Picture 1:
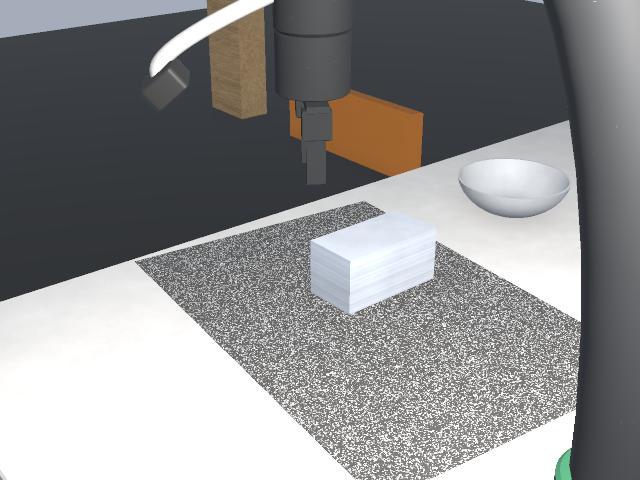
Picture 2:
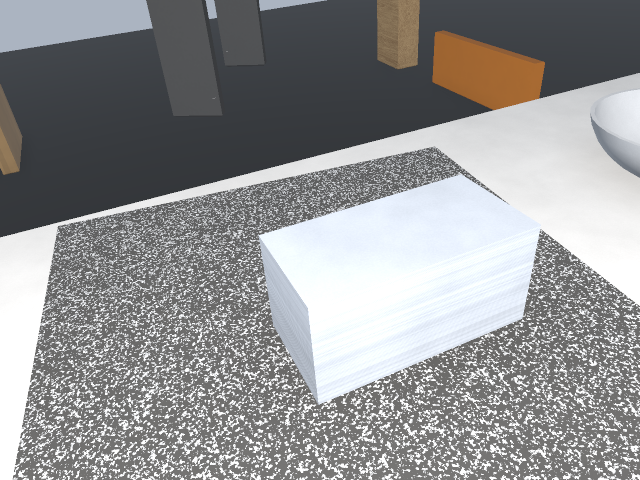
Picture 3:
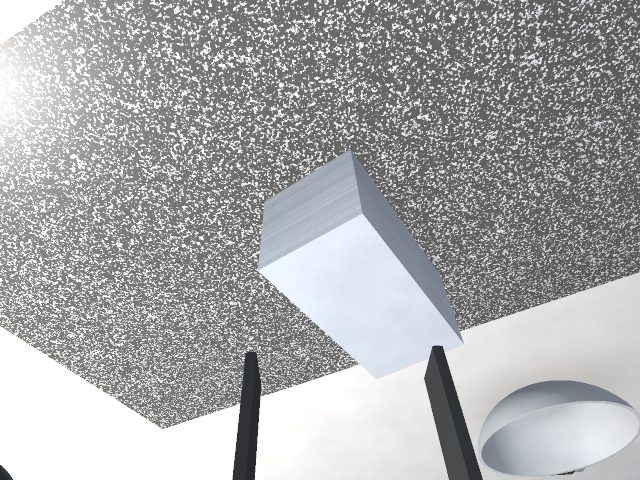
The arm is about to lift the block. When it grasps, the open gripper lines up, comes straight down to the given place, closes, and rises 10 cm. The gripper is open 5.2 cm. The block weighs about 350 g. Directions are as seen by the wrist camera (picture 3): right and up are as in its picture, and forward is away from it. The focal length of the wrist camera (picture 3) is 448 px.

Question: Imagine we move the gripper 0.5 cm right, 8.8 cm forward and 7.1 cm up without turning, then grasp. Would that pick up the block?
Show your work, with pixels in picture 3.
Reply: Open fingertips: (292, 176) and (394, 174)
Their height above the table: 2.0 cm
Way in: clear.
The fingers overlap it by 3.8 cm from their tips.
They meet a corner or a slope.
That's too steep for friction to hold.
Answer: No.

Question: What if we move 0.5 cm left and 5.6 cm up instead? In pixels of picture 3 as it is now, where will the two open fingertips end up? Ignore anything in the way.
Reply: (243, 183) and (412, 179)

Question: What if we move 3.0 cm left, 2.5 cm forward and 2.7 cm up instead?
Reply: (185, 271) and (328, 267)

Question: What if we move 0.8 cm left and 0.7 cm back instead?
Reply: (227, 373) and (405, 367)

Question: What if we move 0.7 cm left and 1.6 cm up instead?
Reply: (235, 314) and (403, 309)
